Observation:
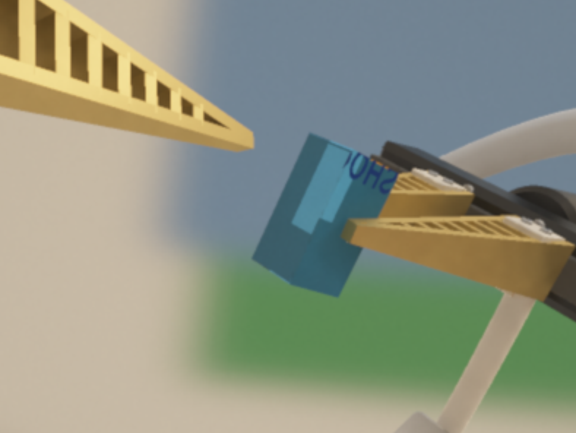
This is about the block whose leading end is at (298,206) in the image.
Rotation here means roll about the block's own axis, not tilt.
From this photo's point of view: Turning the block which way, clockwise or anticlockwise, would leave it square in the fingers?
Clockwise

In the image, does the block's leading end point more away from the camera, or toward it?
Toward
